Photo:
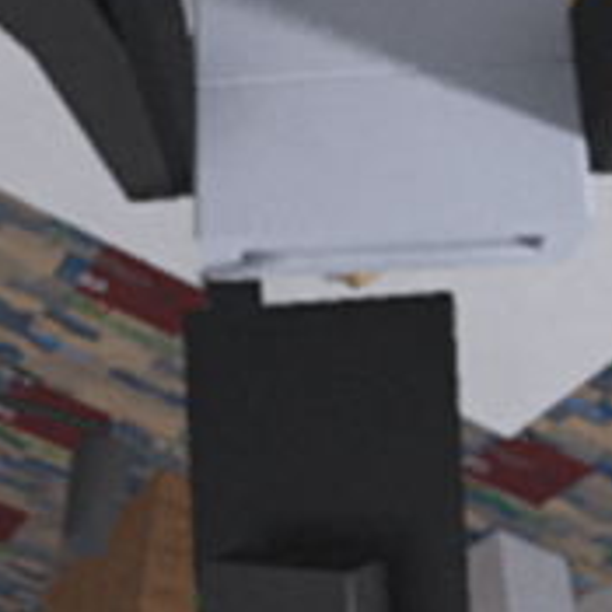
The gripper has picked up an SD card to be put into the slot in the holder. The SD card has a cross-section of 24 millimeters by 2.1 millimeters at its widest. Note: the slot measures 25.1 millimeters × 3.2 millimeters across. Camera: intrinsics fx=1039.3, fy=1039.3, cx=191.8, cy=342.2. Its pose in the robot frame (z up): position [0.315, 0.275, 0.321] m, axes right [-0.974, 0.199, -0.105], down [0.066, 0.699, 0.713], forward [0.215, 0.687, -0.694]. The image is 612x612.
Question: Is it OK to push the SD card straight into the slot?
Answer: Not yet. Swing the SD card's back end 16 degrees toward the camera, pivoting on its leading end. Roll it 26 degrees clockwise, as seen from its back end. Move the SD card 6.6 mm right and 2.7 mm away from the camera. Then push it straight in.

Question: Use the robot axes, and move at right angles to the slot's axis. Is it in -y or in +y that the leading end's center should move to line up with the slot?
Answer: +y

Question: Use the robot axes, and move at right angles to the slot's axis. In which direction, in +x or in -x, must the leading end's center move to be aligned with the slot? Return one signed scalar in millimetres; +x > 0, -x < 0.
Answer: -6.4

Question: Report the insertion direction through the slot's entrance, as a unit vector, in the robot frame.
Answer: [0.00, -0.48, -0.88]

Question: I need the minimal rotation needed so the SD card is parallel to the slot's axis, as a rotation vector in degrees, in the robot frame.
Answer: [16, -1, 1]

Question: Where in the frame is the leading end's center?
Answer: (308, 300)

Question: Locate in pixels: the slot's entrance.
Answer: (386, 251)

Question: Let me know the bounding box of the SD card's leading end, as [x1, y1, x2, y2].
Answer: [181, 290, 454, 309]

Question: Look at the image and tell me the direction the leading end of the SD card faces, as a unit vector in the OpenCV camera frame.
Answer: [-0.05, -1.00, 0.01]

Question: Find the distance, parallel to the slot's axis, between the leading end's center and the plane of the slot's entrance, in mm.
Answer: 5.0 mm

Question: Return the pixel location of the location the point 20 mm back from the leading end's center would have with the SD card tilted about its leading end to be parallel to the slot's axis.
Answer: (317, 547)
